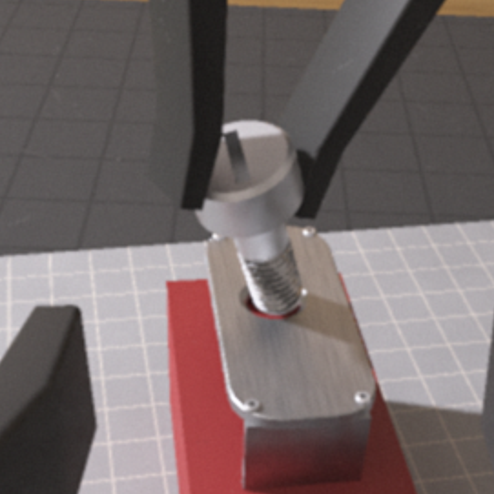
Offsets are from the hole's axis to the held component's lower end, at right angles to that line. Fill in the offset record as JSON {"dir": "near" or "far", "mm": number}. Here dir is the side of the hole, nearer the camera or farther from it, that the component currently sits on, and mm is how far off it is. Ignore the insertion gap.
{"dir": "near", "mm": 2}

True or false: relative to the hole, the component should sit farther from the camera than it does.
True

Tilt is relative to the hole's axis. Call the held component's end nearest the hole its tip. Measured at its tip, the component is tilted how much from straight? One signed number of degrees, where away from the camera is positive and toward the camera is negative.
+13°

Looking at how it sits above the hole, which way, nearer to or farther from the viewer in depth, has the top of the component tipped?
Toward the viewer

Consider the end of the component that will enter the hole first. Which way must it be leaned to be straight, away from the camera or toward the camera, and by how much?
Toward the camera, 13°

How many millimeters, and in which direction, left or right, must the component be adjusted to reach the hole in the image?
2 mm, left

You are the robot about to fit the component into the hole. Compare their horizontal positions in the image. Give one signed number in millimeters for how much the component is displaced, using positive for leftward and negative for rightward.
-2 mm

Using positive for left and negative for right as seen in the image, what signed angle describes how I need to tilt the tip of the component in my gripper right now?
14°
